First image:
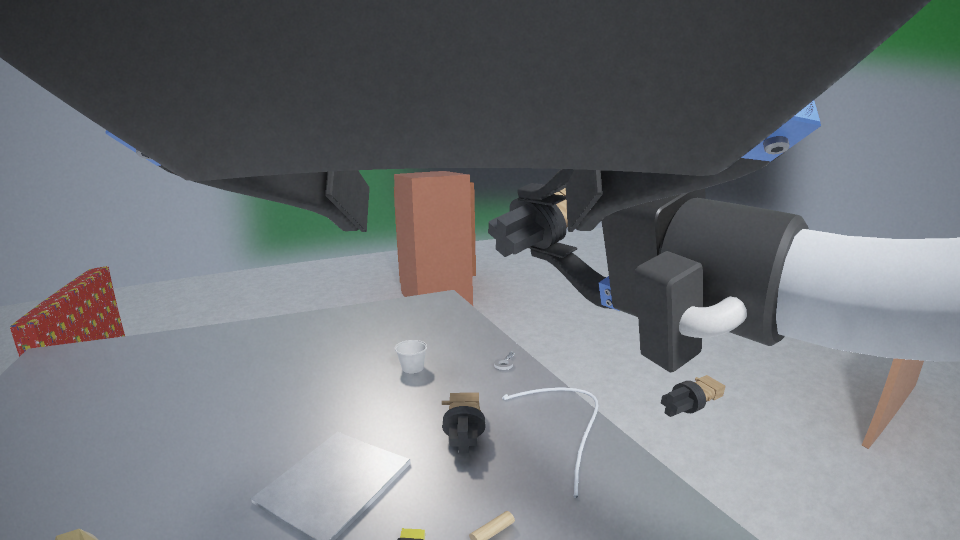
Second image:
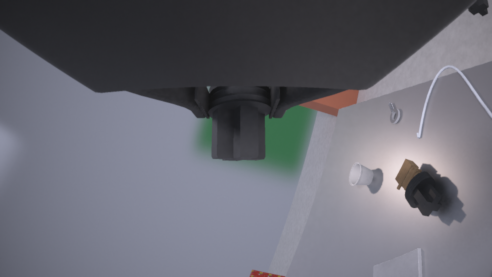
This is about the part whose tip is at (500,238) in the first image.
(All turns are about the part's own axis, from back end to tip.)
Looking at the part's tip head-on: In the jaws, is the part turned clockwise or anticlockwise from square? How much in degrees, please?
Clockwise, 25°
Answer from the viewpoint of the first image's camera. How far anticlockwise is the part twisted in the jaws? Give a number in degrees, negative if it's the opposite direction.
-25
